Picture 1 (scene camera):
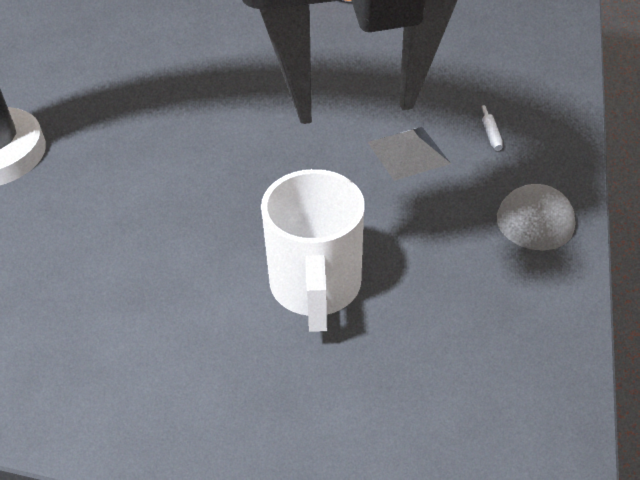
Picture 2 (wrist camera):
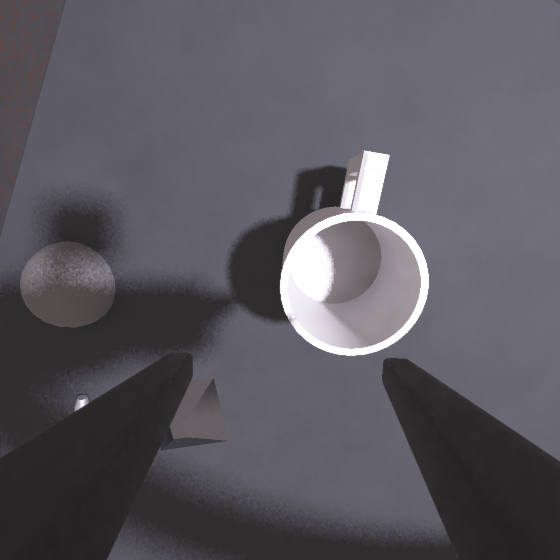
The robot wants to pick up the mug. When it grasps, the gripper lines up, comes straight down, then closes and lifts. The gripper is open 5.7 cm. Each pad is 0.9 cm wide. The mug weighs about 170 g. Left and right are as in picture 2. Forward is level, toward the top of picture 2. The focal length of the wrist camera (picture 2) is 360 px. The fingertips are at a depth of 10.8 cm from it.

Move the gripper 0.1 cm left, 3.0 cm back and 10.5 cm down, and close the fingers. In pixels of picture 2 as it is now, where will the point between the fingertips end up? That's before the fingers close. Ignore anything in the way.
(286, 331)

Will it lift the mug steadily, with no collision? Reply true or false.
false

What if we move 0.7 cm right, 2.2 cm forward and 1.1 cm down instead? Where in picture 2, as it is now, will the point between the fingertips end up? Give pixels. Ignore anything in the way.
(310, 288)

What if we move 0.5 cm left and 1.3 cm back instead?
(269, 405)
